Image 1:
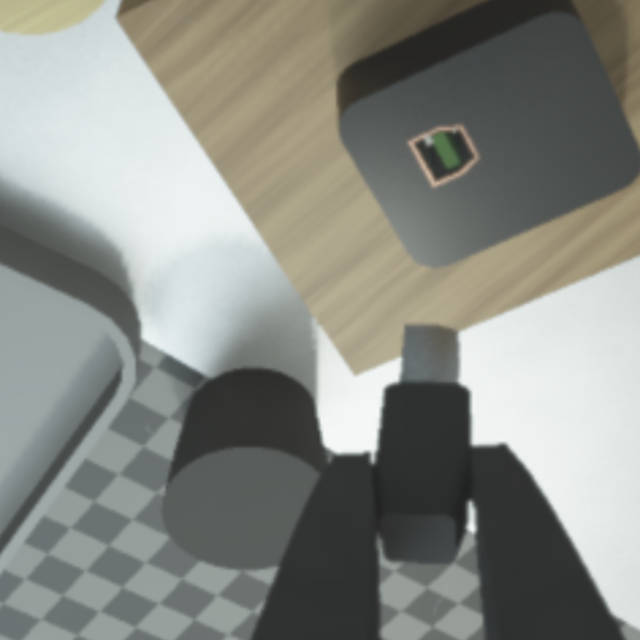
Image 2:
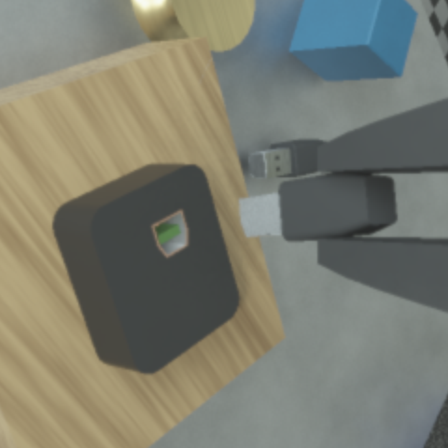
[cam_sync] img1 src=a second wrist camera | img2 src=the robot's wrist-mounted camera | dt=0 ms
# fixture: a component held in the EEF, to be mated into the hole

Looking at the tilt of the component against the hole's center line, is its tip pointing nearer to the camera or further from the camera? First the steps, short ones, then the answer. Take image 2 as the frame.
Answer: If it were straight, the component would be seen about 46° from end-on
It's seen about 43° from end-on
Its back end leans 46 - 43 = 3° nearer to the camera, so its tip points further from the camera
So: further

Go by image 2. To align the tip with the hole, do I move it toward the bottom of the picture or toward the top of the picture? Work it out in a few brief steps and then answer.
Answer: Tip at [254, 218], hole at [172, 234]
Gap along the axis ≈ 34.6 mm
Pushed straight in, it lands at [140, 209]
Its miss has a component of 22.0 px toward the top of the picture
Scale that way ≈ 4.46 px/mm
Offset = 22.0 / 4.46 = 4.9 mm
So: down

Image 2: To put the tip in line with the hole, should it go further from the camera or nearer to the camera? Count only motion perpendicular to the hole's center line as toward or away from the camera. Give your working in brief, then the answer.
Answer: Image 2: tip at [254, 218], hole at [172, 234]
Image 1: tip at [433, 345], hole at [445, 153]
Let g be the gap along the axis, d the offset away from image 2's camera, and s the offset downward in image 2
s ≈ -4.9 mm
In image 2 it looks 15.3 mm out along the axis: 0.66 g + 0.75 d + 0.01 s = 15.3
In image 1 it looks 24.9 mm out along the axis: 0.51 g - 0.84 d + 0.19 s = 24.9
Solving: g = 34.4 mm, d = -9.8 mm
So: further

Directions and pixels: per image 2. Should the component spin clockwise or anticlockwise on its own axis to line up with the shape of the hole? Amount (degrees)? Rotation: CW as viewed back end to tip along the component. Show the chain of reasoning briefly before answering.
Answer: Across its tip, its midline runs from [253, 199] to [256, 236]
Matched to the hole, that would run from [248, 200] to [261, 235]
So it's rolled about 23° clockwise
So: anticlockwise, 23 deg

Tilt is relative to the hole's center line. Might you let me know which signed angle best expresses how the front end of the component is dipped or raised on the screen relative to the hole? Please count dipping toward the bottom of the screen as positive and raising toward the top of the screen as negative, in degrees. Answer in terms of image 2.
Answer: +8°

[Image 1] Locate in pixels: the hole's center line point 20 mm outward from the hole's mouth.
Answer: [460, 224]

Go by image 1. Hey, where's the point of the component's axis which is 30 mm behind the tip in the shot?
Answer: [419, 528]

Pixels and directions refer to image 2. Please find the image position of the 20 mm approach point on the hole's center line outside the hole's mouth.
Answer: [234, 240]

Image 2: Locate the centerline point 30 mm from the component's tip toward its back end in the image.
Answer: [374, 201]

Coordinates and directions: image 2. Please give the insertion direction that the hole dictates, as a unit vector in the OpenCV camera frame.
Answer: [-0.81, -0.04, 0.58]

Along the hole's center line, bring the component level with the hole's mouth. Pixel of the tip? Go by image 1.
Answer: [412, 205]
